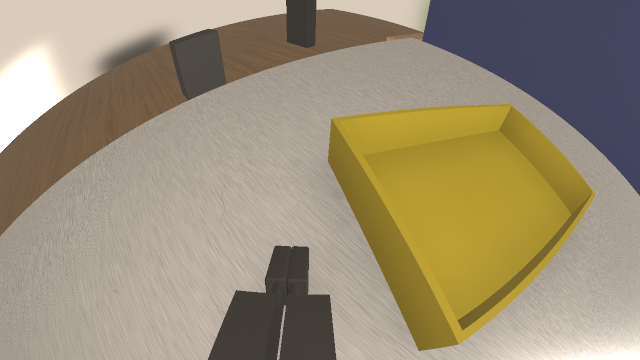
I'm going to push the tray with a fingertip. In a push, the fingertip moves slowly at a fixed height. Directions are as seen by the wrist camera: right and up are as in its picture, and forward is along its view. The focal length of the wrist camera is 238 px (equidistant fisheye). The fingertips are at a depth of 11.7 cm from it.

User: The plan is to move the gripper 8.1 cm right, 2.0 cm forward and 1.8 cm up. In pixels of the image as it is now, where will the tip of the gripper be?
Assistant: (426, 215)

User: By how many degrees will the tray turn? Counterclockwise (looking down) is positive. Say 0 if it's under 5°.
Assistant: 0

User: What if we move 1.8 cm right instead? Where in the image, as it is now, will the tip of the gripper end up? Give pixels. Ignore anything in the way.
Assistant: (326, 258)
